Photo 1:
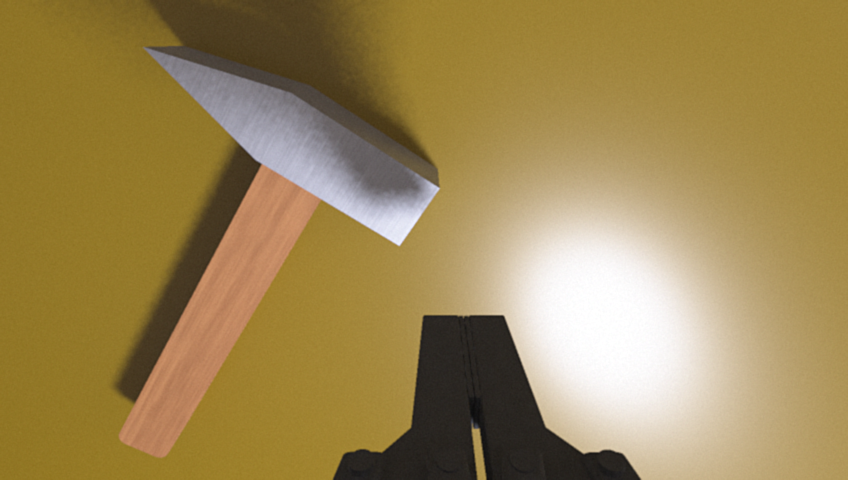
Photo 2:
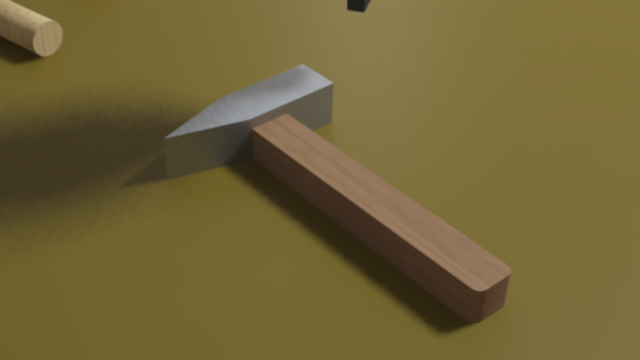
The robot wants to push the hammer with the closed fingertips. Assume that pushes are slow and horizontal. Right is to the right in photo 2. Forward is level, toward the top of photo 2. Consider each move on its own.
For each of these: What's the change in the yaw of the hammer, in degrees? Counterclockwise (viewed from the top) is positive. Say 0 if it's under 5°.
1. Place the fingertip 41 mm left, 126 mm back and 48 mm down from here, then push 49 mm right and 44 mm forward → 28
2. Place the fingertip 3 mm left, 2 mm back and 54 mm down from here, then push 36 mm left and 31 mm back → 0
